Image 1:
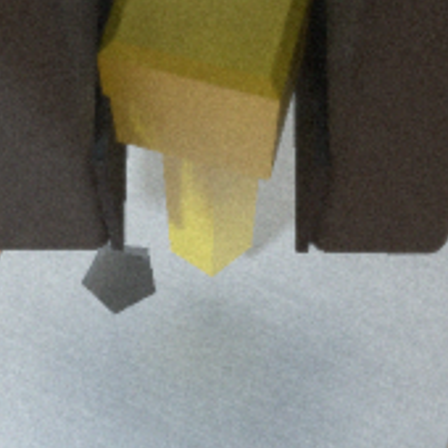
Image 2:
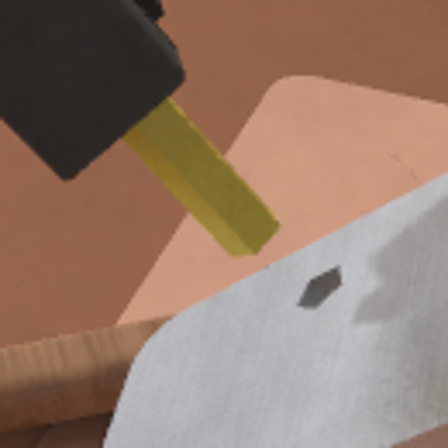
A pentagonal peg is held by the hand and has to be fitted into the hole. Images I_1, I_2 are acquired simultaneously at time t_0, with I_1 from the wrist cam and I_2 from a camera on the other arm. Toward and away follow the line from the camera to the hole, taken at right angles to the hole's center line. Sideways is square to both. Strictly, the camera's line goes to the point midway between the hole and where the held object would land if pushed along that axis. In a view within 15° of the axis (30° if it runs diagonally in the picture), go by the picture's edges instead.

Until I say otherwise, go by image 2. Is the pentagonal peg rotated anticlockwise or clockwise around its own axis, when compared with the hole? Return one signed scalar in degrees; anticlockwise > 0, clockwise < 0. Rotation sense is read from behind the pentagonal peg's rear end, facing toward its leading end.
10
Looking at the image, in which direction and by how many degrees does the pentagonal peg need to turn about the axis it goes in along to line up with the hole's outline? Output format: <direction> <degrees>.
clockwise 10
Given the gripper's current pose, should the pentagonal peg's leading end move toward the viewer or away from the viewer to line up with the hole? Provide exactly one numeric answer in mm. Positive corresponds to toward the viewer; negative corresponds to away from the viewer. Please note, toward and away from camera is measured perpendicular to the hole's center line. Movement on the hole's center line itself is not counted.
-10.2
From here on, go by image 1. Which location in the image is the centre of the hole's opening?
[120, 275]
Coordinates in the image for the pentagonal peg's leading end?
[210, 236]
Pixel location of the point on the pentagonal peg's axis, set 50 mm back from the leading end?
[212, 47]
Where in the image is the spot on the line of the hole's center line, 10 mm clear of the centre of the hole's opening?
[115, 253]
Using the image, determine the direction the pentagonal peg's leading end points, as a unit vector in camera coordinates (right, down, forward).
[-0.01, 0.36, 0.93]
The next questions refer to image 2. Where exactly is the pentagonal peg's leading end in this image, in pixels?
[257, 237]
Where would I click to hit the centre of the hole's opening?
[320, 288]
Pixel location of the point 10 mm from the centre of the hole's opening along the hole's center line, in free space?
[278, 242]
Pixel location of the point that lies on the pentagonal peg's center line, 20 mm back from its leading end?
[160, 130]
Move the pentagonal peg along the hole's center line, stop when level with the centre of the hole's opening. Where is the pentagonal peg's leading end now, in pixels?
[333, 319]
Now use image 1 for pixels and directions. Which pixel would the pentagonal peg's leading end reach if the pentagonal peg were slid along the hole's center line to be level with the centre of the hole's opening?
[209, 276]
